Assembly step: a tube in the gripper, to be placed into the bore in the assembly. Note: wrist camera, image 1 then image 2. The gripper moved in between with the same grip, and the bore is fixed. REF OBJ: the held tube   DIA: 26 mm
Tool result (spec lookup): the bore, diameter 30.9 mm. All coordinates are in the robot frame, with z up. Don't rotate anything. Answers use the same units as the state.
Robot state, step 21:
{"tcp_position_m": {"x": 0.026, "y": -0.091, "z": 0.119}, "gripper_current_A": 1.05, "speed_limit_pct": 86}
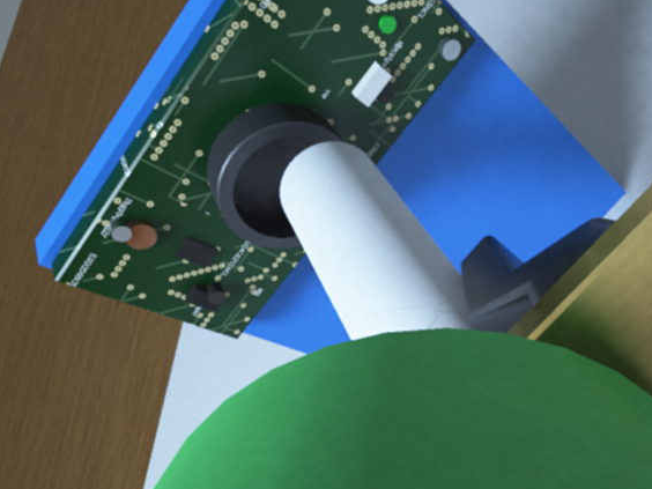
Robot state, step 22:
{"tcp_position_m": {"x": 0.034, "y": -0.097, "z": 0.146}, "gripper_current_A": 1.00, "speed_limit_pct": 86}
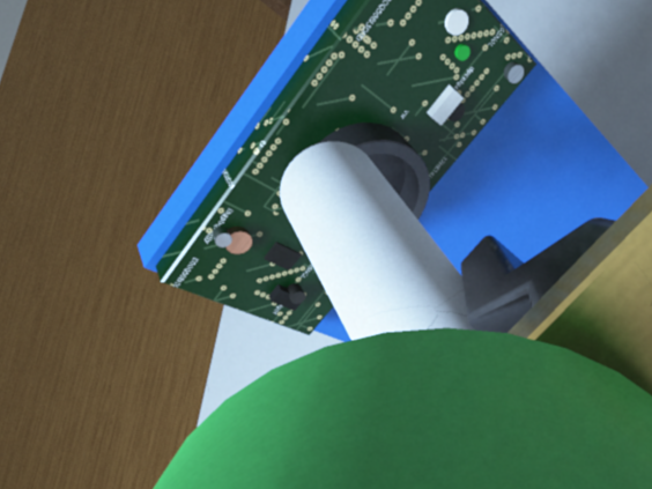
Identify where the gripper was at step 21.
{"x": 0.026, "y": -0.091, "z": 0.119}
